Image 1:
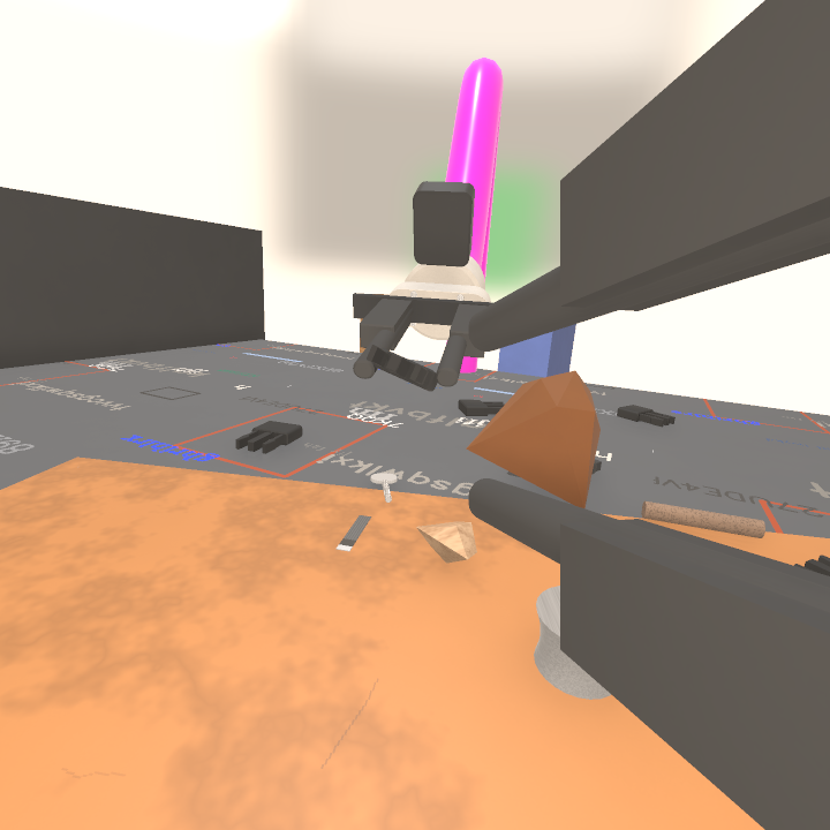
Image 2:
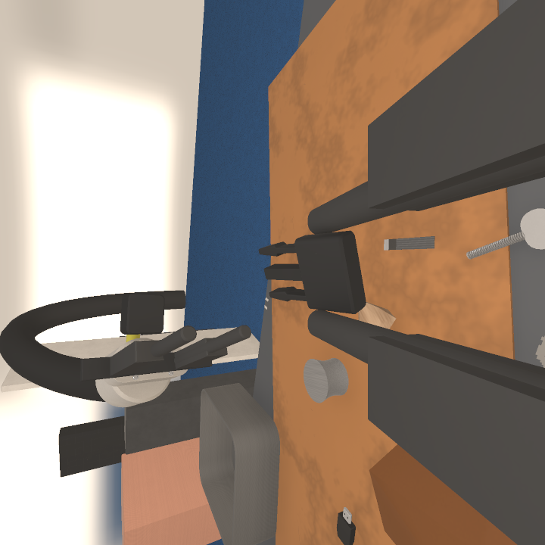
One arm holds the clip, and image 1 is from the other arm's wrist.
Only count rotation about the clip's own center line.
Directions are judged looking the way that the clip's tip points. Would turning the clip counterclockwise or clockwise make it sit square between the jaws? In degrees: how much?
Clockwise, 19°
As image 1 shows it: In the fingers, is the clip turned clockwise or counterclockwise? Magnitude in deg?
Clockwise, 19°
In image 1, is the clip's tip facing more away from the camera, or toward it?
Toward
